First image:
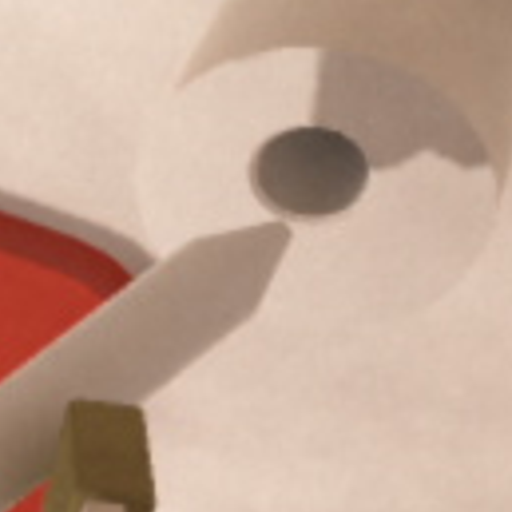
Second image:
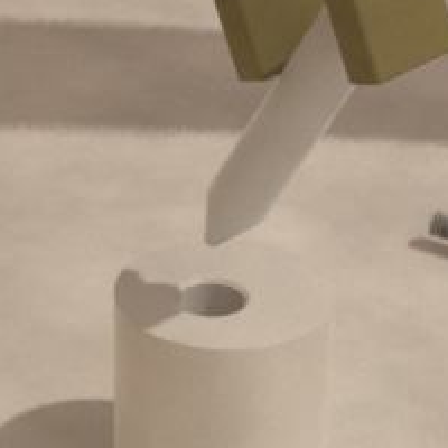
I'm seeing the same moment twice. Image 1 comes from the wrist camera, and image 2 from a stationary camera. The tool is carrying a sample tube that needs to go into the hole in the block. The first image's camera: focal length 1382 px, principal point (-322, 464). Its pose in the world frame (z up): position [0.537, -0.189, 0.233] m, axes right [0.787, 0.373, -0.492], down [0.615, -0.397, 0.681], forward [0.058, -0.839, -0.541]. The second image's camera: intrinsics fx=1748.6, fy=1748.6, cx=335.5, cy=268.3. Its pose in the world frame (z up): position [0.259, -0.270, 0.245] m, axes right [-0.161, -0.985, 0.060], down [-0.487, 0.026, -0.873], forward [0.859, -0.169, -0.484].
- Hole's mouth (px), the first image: (309, 176)
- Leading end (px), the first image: (282, 230)
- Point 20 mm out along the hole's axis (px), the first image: (274, 258)
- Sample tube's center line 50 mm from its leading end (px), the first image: (15, 437)
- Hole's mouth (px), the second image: (211, 296)
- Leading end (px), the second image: (211, 241)
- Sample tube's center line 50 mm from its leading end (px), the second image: (318, 78)
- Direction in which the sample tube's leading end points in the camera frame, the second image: [-0.48, 0.65, 0.60]
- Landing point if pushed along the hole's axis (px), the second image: (209, 298)
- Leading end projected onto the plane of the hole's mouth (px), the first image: (308, 171)
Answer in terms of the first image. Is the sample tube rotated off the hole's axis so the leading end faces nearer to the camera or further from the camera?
Nearer
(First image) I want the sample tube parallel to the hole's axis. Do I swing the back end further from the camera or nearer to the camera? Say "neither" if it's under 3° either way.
Nearer
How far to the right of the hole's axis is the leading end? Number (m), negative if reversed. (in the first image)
-0.0004
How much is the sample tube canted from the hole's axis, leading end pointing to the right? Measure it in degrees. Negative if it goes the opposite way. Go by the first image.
+24.6
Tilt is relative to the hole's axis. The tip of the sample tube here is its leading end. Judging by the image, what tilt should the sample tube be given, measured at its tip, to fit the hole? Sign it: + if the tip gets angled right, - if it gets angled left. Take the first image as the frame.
-24.6°
